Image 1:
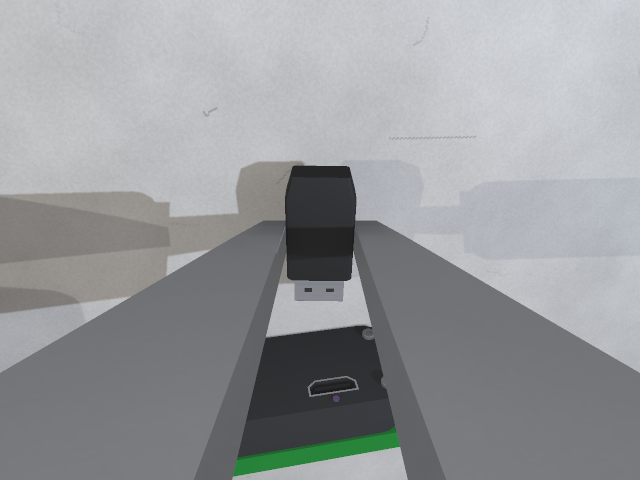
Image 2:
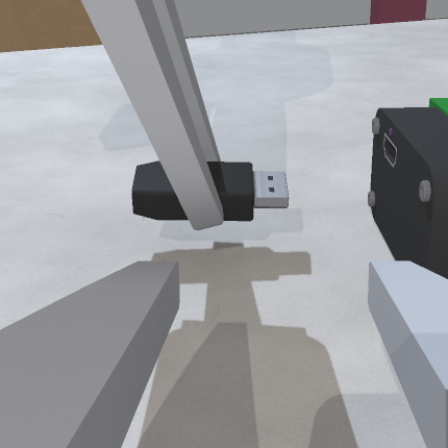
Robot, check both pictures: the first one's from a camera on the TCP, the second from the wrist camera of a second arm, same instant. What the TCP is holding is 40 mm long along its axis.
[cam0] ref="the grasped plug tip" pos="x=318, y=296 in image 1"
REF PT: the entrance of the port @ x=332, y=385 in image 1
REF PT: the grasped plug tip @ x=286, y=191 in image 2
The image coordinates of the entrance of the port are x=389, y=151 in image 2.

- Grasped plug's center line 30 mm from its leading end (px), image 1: x=320, y=206
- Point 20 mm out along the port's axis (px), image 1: x=333, y=337
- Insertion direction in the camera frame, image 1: [0.00, 0.86, 0.51]
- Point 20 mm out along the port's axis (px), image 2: x=314, y=152
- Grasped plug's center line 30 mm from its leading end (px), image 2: x=172, y=189
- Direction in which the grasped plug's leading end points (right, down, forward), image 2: [1.00, 0.01, 0.07]
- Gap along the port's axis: 28 mm
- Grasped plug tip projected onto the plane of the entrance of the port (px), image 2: x=389, y=189
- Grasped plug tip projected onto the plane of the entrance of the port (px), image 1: x=318, y=363
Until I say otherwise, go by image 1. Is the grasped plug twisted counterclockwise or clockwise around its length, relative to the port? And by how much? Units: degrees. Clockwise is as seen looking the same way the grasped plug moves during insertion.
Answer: Clockwise, 11 deg
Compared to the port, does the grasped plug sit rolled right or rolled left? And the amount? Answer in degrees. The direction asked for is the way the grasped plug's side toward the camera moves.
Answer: Left, 11 deg
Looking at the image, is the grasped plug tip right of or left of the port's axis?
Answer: Left
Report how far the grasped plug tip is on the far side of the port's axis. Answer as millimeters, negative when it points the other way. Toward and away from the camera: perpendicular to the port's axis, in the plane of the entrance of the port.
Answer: +9
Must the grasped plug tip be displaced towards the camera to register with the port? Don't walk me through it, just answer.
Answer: Yes
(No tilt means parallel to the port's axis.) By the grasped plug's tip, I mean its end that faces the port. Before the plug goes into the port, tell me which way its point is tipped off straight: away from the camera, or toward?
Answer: Away
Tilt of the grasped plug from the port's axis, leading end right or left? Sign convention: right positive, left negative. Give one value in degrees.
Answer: -1
